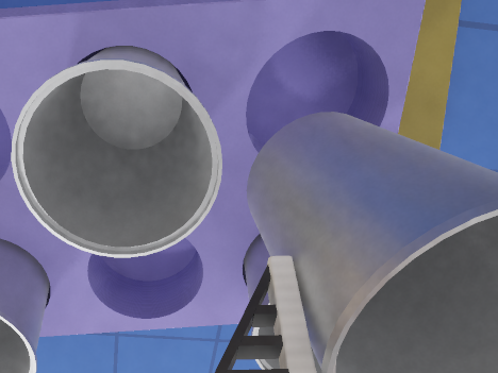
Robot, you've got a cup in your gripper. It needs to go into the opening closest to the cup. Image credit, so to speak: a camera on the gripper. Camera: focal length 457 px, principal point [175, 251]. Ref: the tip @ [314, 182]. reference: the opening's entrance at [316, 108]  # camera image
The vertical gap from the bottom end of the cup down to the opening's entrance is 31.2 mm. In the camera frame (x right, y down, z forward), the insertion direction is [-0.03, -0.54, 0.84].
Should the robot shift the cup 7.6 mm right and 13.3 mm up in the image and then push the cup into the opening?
Not yet. Tilt the cup's tail end 7 deg left, pivoting on its tip. Then make that move, and guide it straight in.
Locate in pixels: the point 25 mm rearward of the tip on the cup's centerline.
[353, 220]
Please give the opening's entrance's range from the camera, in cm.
17.2 cm
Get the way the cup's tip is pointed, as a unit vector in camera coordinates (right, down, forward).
[-0.15, -0.52, 0.84]
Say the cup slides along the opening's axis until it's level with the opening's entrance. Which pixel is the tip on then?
[289, 146]
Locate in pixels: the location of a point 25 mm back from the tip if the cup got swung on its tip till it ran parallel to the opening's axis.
[342, 222]
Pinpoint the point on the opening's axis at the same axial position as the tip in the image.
[348, 139]
